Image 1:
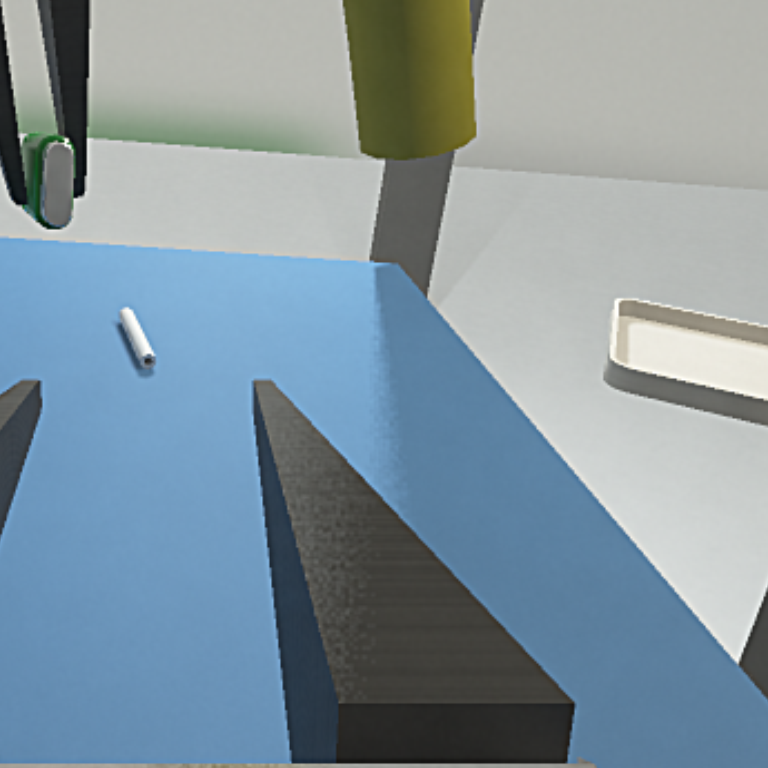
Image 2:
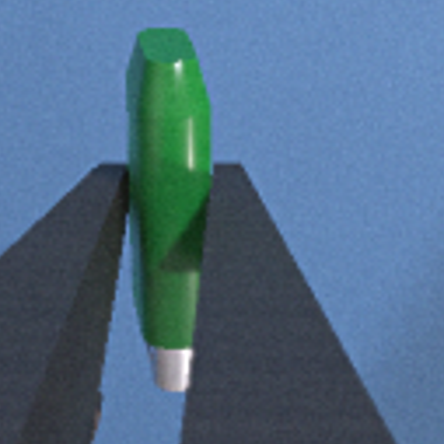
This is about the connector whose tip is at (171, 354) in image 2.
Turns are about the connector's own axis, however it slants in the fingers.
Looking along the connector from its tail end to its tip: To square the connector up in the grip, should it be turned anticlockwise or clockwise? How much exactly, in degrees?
10° clockwise
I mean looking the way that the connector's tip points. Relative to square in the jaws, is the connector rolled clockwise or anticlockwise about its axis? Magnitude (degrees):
10° anticlockwise
